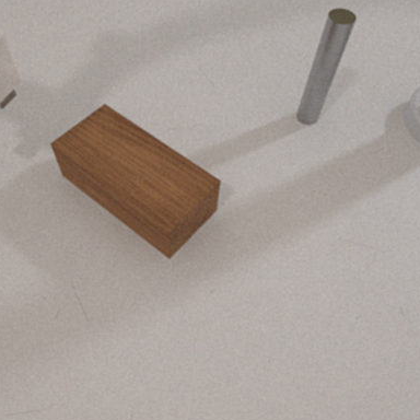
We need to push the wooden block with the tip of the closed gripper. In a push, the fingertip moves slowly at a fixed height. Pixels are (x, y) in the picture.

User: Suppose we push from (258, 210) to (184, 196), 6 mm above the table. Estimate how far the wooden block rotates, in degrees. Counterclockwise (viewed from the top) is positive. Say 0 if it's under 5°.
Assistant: -16
